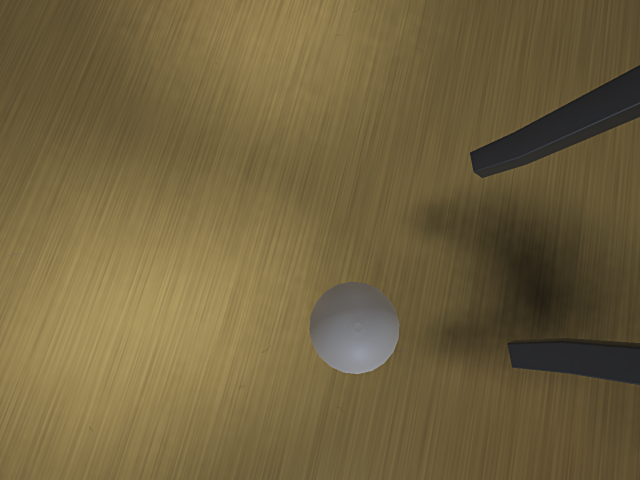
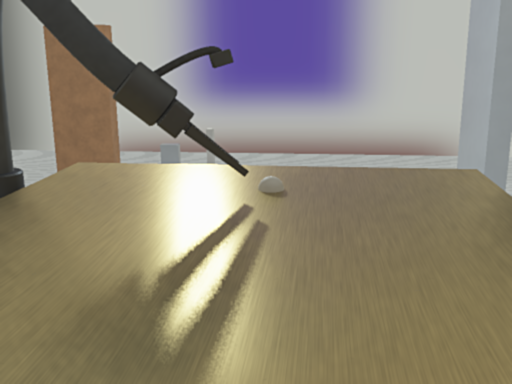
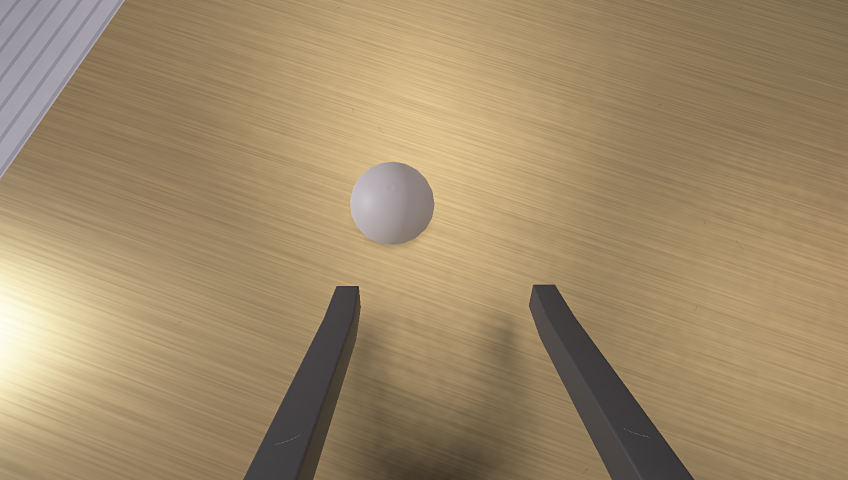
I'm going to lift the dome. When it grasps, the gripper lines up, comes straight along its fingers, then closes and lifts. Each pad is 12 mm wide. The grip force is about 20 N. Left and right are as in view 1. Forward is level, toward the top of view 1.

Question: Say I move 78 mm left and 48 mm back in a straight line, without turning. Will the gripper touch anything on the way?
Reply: No
